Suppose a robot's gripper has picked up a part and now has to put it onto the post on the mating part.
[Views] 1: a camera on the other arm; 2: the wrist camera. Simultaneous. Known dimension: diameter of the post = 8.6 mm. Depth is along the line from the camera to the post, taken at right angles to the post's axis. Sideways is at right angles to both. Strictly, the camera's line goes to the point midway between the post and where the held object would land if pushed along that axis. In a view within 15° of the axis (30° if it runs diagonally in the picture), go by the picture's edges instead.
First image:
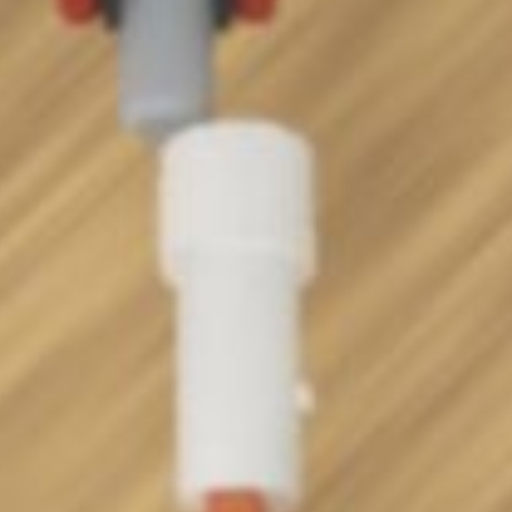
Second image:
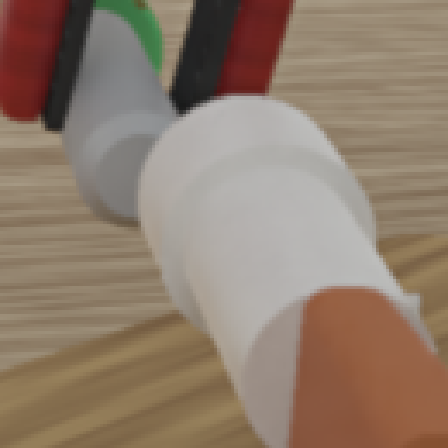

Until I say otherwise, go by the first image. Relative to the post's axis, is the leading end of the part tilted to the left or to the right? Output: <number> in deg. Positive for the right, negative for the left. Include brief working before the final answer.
Leading end at [237, 154]
30 mm back along its center line: [238, 469]
If it were straight, that would be at [238, 469]
The difference has a component of 0.0 px to the right
At about 11.21 px/mm, that's 0.0 / 11.21 = 0.0 mm
Its tail end leans asin(0.0 / 30) = 0° that way
=> 0

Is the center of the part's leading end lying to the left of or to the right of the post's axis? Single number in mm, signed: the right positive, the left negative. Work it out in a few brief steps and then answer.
Leading end at [237, 154], post at [166, 130]
Gap along the axis ≈ 2.6 mm
Pushed straight on, it lands at [237, 128]
Its miss has a component of 70.5 px to the right
Scale that way ≈ 10.8 px/mm
Offset = 70.5 / 10.8 = 6.5 mm
=> 6.5

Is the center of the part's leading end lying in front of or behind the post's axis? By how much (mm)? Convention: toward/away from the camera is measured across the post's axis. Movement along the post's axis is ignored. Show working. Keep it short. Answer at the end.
The first image: leading end at [237, 154], post at [166, 130]
The second image: leading end at [238, 193], post at [139, 176]
Let g be the gap along the axis, d the offset away from the first image's camera, and s the offset to the right in the first image
s ≈ 6.5 mm
In the first image it looks 2.0 mm out along the axis: 0.9 g + 0.44 d - 0.01 s = 2.0
In the second image it looks 3.8 mm out along the axis: 0.33 g + 0.78 d + 0.53 s = 3.8
Solving: g = 2.6 mm, d = -0.7 mm
=> In front, 0.7 mm
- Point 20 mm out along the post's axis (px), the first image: [165, 336]
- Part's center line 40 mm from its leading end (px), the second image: [366, 429]
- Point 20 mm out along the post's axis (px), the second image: [181, 275]
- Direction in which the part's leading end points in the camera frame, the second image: [-0.02, -0.42, 0.91]
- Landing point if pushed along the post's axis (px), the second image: [231, 181]

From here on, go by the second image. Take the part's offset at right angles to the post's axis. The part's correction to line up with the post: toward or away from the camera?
Toward
